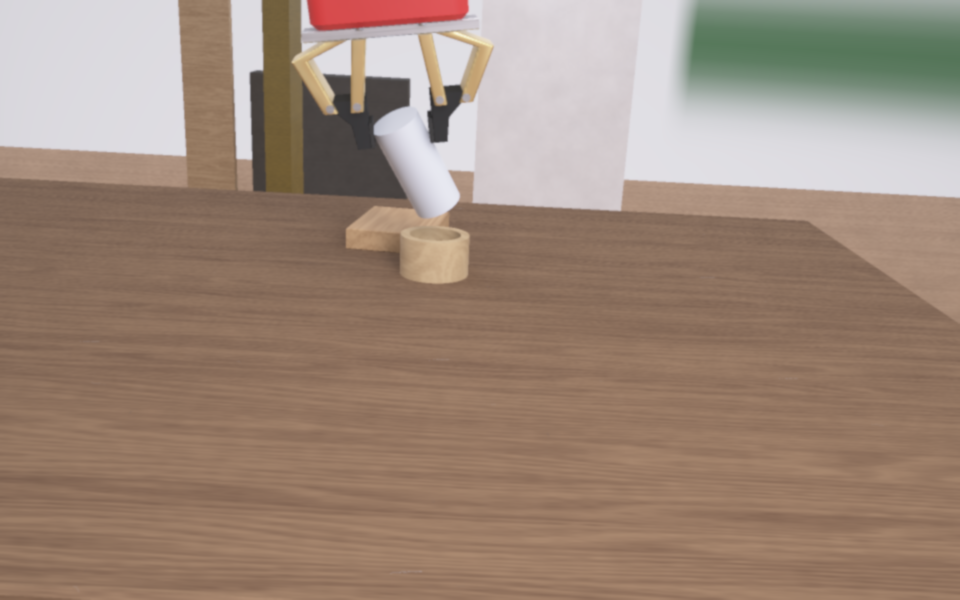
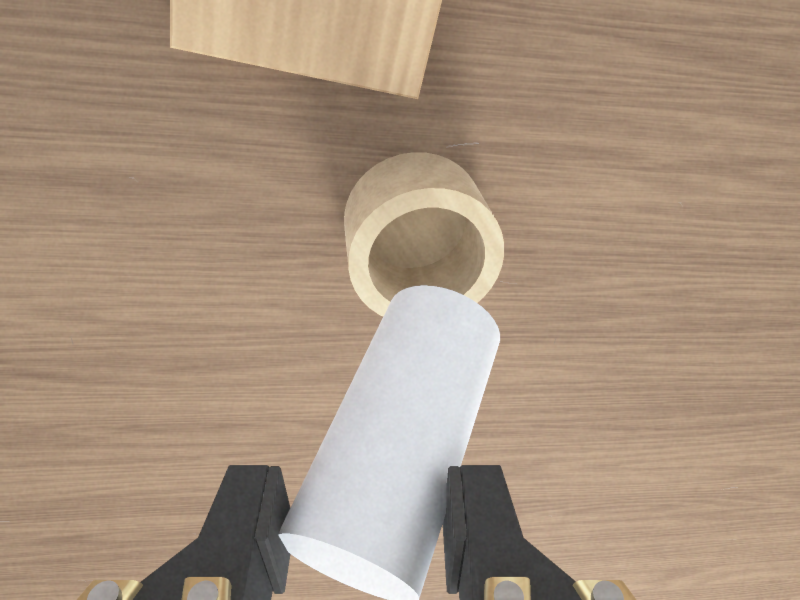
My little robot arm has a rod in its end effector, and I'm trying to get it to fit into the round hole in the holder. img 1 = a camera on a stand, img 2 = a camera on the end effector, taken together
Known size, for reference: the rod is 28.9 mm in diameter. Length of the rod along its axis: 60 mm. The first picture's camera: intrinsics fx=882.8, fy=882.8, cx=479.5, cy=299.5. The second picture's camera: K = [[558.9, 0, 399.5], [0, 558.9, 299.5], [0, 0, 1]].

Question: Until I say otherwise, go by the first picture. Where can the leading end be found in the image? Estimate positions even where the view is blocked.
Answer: (438, 203)
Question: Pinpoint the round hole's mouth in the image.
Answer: (435, 234)
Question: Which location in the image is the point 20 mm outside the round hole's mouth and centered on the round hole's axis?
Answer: (436, 202)
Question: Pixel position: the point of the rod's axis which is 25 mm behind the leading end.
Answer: (420, 170)
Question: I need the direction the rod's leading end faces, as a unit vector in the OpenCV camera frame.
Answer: [0.39, 0.73, 0.56]
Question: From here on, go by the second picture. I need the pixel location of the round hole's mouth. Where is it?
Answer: (427, 261)
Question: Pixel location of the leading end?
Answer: (443, 325)
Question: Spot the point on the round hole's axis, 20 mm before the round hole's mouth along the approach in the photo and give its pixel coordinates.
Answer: (440, 303)
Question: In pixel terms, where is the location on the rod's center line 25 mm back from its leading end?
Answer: (409, 410)
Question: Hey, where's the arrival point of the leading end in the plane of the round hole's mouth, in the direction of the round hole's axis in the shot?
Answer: (429, 280)
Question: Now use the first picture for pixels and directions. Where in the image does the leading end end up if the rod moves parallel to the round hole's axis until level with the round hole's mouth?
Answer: (436, 236)
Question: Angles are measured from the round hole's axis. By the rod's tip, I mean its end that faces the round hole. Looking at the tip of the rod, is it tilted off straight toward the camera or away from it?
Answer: Away
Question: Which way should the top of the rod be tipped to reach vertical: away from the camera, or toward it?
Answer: away
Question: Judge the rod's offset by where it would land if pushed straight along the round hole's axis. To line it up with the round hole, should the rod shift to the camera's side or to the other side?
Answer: the other side
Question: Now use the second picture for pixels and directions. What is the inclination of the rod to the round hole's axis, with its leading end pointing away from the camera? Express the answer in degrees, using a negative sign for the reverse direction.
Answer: -8
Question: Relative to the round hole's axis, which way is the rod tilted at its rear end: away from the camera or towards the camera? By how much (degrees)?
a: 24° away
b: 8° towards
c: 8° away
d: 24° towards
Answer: c
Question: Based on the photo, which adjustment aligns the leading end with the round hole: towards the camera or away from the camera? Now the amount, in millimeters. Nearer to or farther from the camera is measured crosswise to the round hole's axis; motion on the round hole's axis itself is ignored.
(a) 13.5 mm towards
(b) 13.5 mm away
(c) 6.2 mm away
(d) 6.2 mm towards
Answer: d
